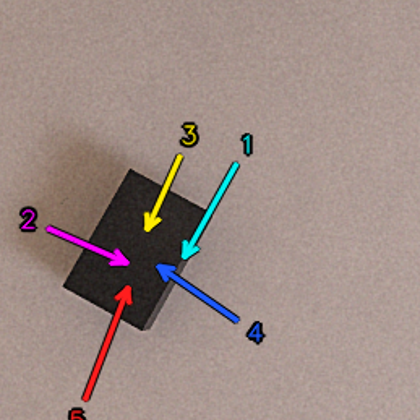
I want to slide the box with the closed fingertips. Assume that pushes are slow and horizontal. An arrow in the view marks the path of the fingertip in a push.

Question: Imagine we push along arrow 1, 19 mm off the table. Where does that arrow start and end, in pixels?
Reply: From (236, 164) to (184, 256)

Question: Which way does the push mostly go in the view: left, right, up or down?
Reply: down

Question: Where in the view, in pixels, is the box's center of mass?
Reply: (140, 250)

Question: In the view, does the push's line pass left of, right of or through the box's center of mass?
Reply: Right of it

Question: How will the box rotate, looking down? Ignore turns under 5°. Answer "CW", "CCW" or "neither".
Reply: CW
